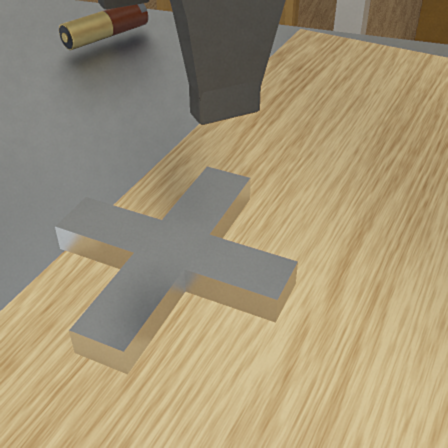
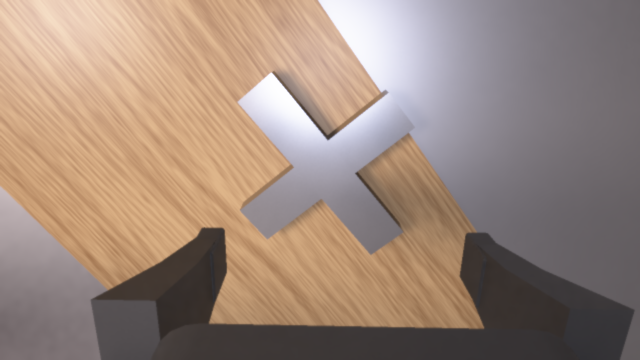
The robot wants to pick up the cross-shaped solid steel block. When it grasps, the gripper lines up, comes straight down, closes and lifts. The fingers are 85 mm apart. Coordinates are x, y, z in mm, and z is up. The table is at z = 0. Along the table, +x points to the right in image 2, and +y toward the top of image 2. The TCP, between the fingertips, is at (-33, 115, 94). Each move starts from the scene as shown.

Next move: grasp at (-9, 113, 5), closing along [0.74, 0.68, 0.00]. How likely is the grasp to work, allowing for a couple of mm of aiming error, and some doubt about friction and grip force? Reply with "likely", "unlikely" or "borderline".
likely

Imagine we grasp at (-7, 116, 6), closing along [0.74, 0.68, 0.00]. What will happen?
It's held firmly, and lifts cleanly.

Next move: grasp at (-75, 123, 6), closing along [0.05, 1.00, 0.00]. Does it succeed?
No

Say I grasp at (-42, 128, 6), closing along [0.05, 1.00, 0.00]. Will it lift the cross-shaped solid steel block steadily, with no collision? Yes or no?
Yes

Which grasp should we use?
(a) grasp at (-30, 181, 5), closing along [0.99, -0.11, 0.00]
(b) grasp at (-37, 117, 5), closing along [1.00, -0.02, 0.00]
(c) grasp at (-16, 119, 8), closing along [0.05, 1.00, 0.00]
(b)

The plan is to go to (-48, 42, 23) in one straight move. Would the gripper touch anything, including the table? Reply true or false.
false
